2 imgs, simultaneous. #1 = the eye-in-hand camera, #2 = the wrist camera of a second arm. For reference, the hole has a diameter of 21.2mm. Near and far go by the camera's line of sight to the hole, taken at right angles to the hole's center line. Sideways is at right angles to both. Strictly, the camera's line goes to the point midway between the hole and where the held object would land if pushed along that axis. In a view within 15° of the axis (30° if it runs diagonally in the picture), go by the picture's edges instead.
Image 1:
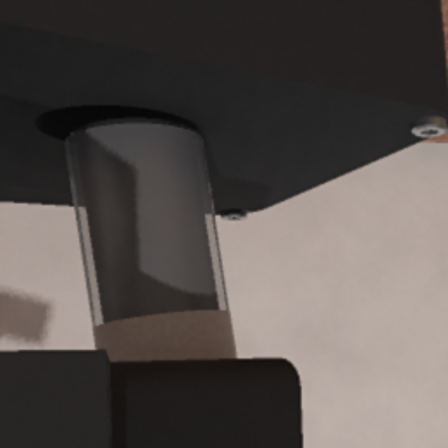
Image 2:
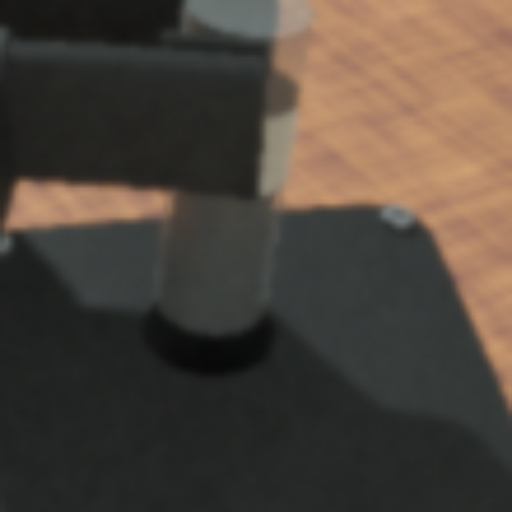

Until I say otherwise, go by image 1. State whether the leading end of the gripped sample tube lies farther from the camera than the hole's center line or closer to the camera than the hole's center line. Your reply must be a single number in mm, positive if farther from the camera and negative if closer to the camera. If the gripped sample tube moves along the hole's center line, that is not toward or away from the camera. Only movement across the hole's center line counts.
-3.6
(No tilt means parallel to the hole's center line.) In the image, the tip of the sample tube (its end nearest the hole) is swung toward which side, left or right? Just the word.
left
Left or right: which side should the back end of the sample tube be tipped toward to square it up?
Left
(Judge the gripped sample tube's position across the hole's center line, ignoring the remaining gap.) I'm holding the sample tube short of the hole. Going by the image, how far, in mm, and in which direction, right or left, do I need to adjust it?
1.9 mm, left
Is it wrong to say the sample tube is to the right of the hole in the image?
No
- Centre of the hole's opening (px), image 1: (120, 128)
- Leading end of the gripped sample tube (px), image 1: (135, 136)
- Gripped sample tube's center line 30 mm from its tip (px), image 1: (167, 342)
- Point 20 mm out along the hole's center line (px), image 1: (130, 263)
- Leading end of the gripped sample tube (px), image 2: (209, 303)
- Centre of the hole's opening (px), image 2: (209, 330)
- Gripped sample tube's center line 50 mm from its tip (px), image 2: (247, 28)
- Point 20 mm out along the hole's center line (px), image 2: (217, 232)
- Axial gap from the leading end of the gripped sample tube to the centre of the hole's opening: 2.1 mm
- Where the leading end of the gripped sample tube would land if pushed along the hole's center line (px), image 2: (208, 313)
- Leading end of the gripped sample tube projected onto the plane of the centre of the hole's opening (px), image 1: (134, 122)
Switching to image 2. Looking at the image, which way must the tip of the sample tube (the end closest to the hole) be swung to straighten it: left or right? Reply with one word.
right
